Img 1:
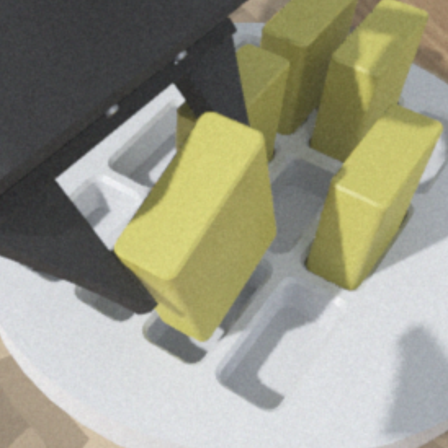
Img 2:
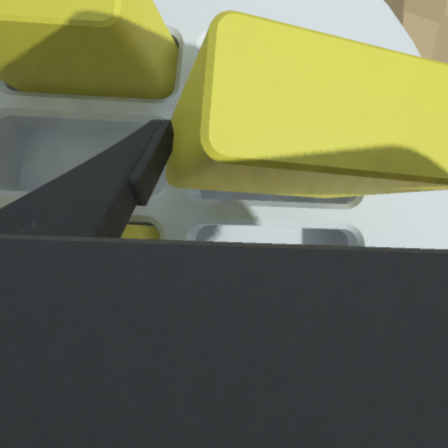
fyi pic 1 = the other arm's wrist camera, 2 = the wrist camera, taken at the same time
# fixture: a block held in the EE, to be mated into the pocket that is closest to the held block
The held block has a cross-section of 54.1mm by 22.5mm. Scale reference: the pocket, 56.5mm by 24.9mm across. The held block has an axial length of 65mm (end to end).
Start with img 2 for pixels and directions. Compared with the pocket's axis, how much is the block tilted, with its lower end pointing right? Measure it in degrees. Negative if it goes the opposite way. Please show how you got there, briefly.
Lower end at (259, 157)
50 mm back along its center line: (333, 125)
If it were straight, that would be at (248, 106)
The difference has a component of 85.1 px right
At about 5.22 px/mm, that's 85.1 / 5.22 = 16.3 mm
Its top leans asin(16.3 / 50) = 19° that way, so its lower end points left
Answer: -19
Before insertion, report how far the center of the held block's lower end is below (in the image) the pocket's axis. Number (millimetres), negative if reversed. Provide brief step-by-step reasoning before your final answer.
Lower end at (259, 157), pocket at (276, 163)
Gap along the axis ≈ 9.9 mm
Pushed straight in, it lands at (260, 162)
Its miss has a component of 0.7 px up in the image
Scale that way ≈ 2.93 px/mm
Offset = 0.7 / 2.93 = 0.2 mm
Answer: -0.2
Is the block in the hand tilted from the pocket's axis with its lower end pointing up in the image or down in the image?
up
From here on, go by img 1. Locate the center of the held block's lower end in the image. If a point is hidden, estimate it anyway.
(219, 274)
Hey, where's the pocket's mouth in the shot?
(209, 298)
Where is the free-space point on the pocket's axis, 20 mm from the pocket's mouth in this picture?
(212, 267)
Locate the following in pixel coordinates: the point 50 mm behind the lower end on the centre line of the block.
(197, 214)
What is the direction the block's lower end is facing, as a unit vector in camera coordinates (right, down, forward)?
[0.21, 0.30, 0.93]
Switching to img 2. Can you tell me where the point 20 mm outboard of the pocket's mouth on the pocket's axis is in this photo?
(277, 151)
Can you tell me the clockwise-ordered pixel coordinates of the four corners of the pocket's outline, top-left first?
(194, 123), (359, 132), (359, 204), (188, 197)
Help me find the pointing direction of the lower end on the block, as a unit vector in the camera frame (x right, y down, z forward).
[-0.40, 0.12, 0.91]
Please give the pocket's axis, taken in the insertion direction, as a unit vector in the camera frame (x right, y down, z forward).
[-0.08, 0.18, 0.98]
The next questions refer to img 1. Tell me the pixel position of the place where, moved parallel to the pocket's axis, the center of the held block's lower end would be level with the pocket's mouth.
(217, 289)
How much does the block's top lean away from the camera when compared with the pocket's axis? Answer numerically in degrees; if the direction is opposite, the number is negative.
-16
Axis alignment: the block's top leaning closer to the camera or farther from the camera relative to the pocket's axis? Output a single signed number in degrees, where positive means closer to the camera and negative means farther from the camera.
16
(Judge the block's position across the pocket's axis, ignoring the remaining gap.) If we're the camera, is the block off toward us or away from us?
away from us
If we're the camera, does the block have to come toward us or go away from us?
toward us
